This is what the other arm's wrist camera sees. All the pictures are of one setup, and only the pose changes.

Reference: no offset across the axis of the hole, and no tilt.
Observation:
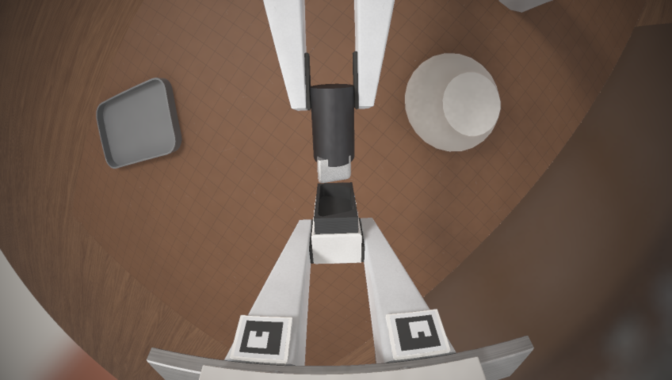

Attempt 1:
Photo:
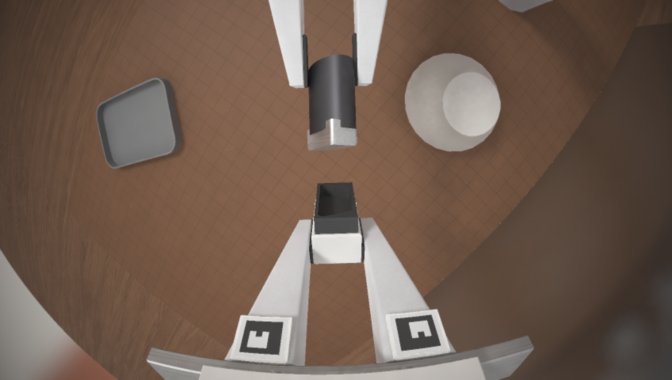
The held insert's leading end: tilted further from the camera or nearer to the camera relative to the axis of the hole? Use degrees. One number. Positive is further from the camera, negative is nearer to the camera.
-21
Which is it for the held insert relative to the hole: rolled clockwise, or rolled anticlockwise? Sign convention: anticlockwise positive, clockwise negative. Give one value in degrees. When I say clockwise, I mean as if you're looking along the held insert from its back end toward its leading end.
22
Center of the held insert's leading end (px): [332, 148]
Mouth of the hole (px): [335, 198]
